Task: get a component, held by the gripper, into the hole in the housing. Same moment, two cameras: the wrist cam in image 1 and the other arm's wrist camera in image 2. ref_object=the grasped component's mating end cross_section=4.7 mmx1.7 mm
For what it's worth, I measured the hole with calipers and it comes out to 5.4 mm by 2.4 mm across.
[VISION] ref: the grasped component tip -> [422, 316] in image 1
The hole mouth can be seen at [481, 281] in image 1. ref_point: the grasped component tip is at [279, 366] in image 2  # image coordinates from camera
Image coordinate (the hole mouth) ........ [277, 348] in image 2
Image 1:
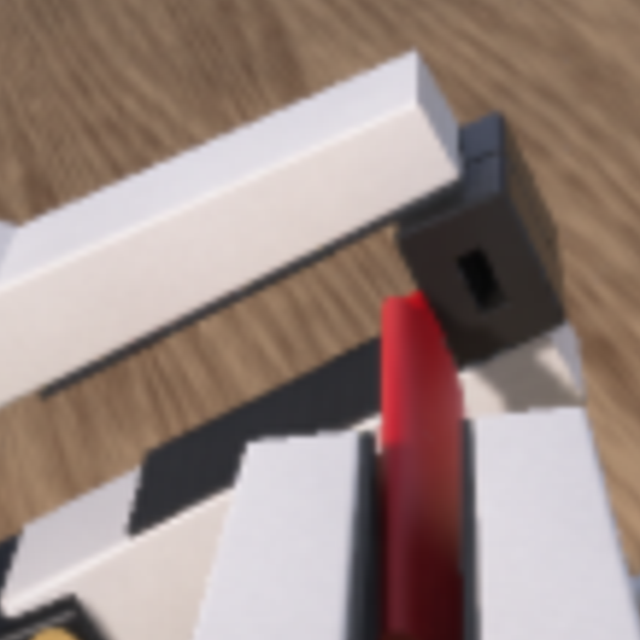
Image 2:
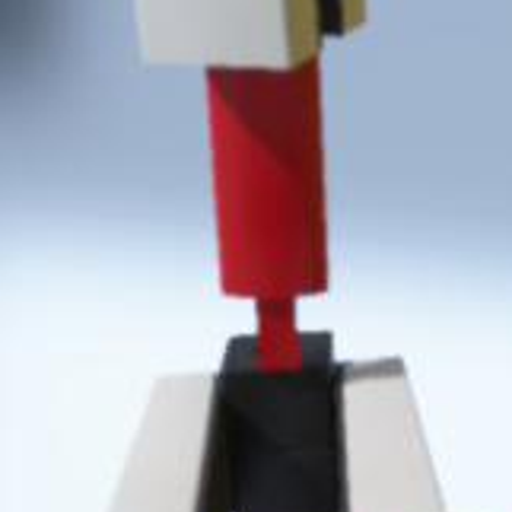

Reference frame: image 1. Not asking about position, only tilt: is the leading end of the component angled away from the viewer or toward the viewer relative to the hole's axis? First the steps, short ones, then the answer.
If it were straight, the component would be seen about 21° from end-on
It's seen about 23° from end-on
Its tail end leans 23 - 21 = 2° away from the viewer, so its leading end points toward the viewer
Answer: Toward
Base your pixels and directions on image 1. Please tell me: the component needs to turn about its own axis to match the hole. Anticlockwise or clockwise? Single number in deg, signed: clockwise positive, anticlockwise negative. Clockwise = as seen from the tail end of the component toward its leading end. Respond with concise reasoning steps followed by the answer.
Across its leading end, its midline runs from [413, 321] to [432, 312]
Matched to the hole, that would run from [413, 320] to [432, 312]
So it's rolled about 1° anticlockwise
Answer: 1
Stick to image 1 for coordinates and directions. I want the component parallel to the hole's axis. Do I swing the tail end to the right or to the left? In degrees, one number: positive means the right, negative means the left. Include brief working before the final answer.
Leading end at [422, 316]
50 mm back along its center line: [430, 616]
If it were straight, that would be at [412, 597]
The difference has a component of 17.7 px to the right
At about 15.69 px/mm, that's 17.7 / 15.69 = 1.1 mm
Its tail end leans asin(1.1 / 50) = 1° that way, so its leading end points to the left
Answer: -1
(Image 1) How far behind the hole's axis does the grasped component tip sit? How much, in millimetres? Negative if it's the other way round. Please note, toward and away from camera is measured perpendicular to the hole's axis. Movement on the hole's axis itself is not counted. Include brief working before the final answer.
Image 1: leading end at [422, 316], hole at [481, 281]
Image 2: leading end at [279, 366], hole at [277, 348]
Let g be the gap along the axis, d the offset away from image 1's camera, and s the offset to the right in image 1
s ≈ -4.8 mm
In image 1 it looks 2.8 mm out along the axis: 0.35 g + 0.94 d + 0.03 s = 2.8
In image 2 it looks -2.1 mm out along the axis: 0.91 g - 0.22 d + 0.35 s = -2.1
Solving: g = 0.3 mm, d = 3.0 mm
Answer: 3.0
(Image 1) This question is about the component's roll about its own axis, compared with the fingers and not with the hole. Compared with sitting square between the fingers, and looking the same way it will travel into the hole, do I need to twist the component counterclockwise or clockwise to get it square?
clockwise
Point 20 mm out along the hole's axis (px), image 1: [483, 374]
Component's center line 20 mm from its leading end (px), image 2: [270, 205]
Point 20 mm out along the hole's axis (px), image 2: [262, 192]
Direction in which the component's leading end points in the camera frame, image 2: [0.01, 0.95, 0.31]
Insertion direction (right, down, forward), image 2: [0.05, 0.95, 0.32]
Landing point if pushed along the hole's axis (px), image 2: [279, 368]
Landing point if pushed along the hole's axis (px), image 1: [422, 315]
